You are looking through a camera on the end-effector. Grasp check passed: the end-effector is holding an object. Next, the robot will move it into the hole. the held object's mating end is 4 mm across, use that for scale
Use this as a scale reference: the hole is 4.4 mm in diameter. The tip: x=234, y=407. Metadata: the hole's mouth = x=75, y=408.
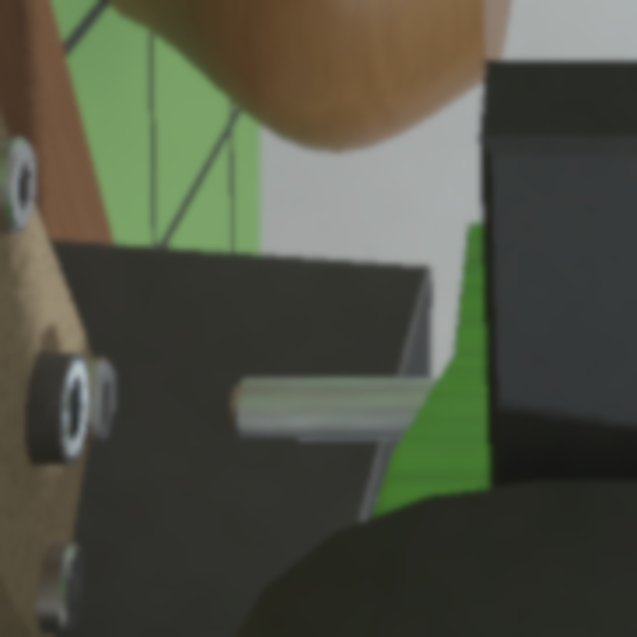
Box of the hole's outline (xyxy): [67, 374, 82, 441]

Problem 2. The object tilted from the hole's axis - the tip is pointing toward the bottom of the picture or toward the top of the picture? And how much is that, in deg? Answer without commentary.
0°
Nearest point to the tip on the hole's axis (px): x=234, y=408
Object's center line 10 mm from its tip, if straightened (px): x=380, y=407
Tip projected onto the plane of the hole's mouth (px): x=75, y=407
